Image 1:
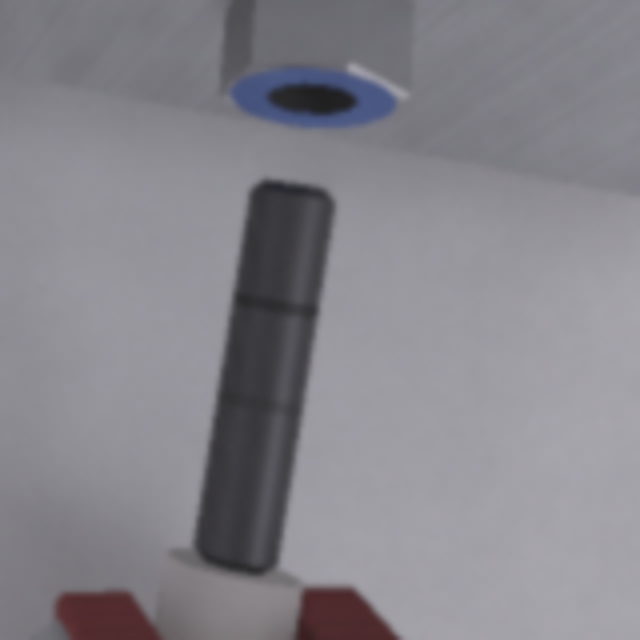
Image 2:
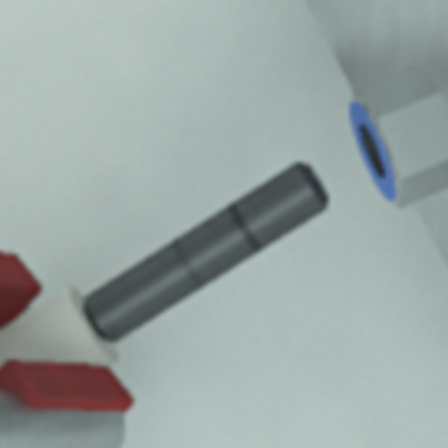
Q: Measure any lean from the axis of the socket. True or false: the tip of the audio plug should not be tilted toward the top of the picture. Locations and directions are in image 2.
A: True
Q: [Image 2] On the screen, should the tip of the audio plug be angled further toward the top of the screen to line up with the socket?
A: No
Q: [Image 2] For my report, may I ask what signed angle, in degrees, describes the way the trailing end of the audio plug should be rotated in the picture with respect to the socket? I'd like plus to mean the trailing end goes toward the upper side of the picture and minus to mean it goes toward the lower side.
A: +9.5°
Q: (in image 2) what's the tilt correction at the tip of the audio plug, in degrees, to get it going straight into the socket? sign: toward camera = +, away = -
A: -16.5°
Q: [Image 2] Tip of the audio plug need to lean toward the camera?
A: No
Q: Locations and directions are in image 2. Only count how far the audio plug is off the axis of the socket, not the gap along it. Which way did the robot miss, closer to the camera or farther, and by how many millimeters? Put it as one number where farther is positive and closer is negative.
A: +1.9 mm
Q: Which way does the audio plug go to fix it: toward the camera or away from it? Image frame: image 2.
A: Toward the camera, 1.9 mm.
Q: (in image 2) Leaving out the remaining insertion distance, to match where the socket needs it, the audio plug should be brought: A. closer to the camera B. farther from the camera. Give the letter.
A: A
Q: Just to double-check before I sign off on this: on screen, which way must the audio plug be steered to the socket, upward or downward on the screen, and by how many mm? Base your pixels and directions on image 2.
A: Upward, 0.7 mm
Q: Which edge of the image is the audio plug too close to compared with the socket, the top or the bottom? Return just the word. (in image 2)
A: bottom
